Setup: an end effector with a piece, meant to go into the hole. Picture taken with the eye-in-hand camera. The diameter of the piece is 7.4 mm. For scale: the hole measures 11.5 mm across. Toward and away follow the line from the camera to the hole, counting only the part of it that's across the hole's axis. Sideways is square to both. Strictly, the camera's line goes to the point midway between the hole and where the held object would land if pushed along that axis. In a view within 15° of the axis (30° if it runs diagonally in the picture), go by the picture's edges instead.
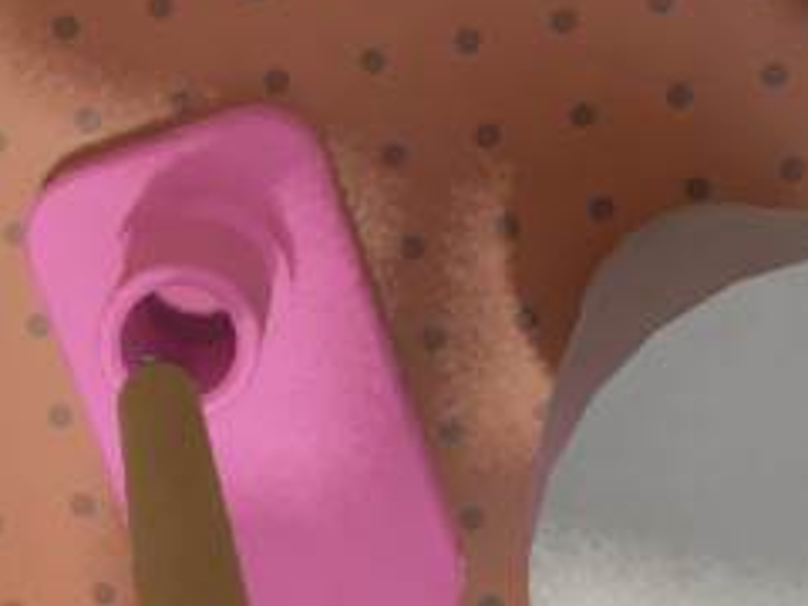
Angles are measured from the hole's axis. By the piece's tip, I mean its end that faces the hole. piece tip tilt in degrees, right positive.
-9

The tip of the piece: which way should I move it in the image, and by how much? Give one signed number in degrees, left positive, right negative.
-9°

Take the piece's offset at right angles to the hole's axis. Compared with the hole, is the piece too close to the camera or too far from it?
Too far

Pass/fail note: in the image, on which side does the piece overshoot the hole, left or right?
Left
